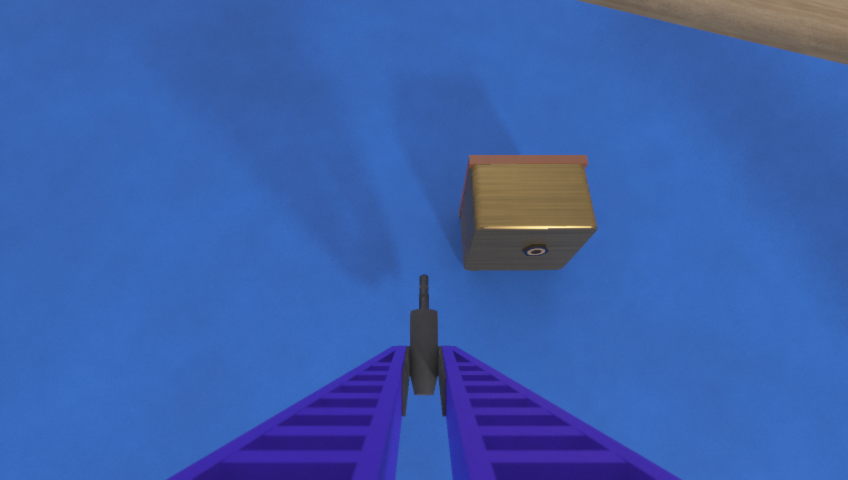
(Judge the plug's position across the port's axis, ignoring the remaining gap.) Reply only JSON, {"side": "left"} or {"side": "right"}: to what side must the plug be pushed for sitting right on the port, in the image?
{"side": "right"}
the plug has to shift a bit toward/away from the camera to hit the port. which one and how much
away, 11 mm
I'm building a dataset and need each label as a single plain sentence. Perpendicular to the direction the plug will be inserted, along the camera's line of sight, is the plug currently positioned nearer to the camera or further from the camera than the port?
It is positioned nearer to the camera.
